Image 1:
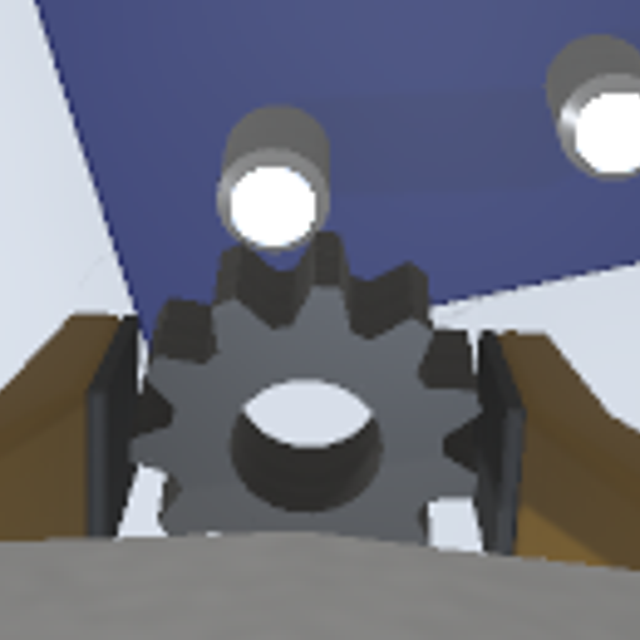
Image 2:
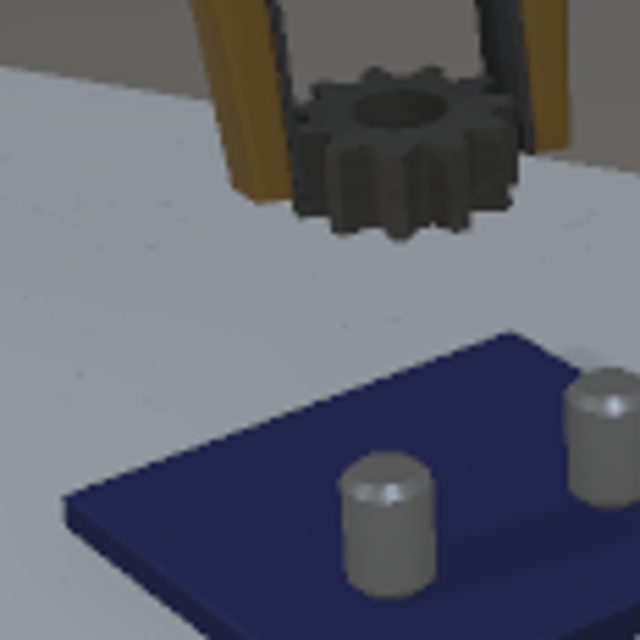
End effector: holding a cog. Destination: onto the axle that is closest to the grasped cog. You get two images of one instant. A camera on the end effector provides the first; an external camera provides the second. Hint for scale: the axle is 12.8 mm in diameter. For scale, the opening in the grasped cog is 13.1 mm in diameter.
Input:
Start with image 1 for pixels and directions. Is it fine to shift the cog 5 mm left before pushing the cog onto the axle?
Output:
Yes. It's already straight, so go ahead.
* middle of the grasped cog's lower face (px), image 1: [308, 384]
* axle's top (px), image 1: [272, 207]
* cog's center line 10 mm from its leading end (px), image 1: [306, 439]
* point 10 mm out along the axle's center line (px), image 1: [268, 243]
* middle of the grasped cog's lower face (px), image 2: [404, 192]
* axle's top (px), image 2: [385, 469]
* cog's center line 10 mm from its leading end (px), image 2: [399, 120]
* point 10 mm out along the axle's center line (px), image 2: [381, 404]
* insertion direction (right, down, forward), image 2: [0.04, 0.83, 0.56]
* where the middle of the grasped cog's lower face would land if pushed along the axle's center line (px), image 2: [418, 462]
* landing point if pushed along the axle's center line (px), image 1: [315, 210]
